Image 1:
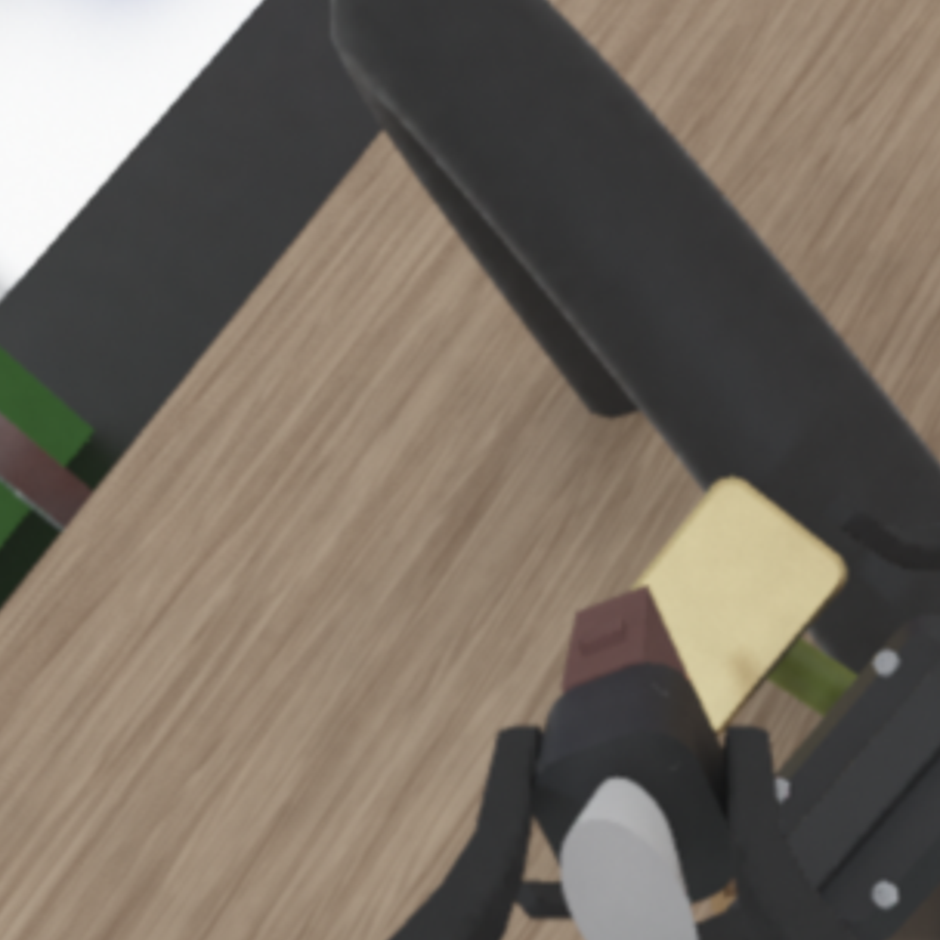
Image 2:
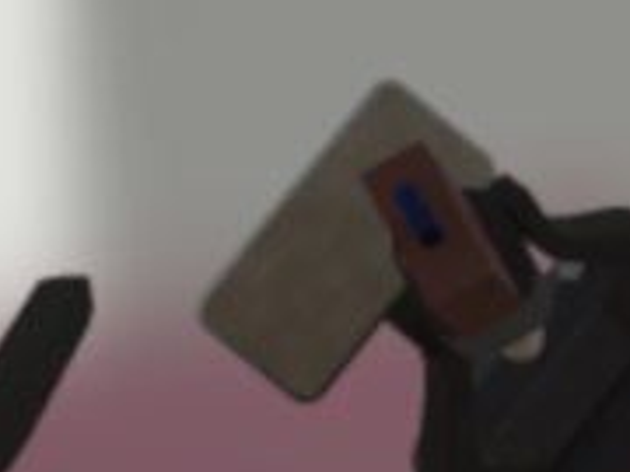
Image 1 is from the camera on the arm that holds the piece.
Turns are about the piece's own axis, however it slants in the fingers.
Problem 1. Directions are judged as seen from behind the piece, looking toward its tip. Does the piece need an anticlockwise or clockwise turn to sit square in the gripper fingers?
Clockwise
